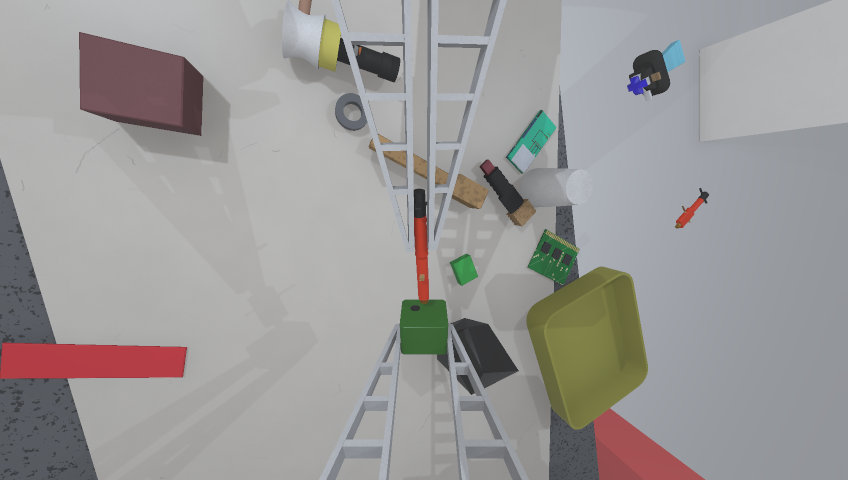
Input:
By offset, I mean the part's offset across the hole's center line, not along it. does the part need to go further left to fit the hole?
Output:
yes
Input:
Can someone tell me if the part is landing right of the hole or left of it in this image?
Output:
It's landing right of it.
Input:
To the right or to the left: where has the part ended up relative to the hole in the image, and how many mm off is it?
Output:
To the right, 4.3 mm
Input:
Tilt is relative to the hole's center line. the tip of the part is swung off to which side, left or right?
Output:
right
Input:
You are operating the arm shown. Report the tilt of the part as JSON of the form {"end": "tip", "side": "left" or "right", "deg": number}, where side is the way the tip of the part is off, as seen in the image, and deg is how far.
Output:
{"end": "tip", "side": "right", "deg": 3}
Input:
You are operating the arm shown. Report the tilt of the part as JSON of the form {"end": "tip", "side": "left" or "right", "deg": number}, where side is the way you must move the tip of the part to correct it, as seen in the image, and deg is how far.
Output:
{"end": "tip", "side": "left", "deg": 3}
